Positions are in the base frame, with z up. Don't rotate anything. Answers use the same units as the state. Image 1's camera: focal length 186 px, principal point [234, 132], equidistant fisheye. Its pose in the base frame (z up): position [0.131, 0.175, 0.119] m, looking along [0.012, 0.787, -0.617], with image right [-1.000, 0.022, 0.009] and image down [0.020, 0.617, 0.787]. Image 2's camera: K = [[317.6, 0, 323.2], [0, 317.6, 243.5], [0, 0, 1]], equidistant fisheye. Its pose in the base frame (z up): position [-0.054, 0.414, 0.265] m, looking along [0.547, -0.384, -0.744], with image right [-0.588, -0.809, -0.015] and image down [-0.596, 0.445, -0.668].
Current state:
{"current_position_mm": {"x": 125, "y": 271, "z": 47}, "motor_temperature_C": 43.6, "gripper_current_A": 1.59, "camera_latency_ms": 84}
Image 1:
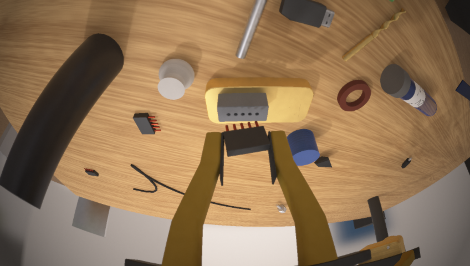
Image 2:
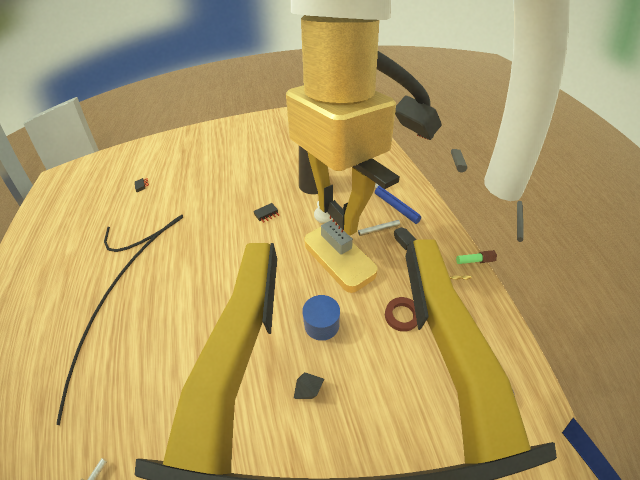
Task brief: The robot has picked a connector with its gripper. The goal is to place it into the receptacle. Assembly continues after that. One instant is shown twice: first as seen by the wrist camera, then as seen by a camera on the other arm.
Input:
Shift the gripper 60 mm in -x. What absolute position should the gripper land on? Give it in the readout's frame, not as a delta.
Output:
{"x": 65, "y": 271, "z": 47}
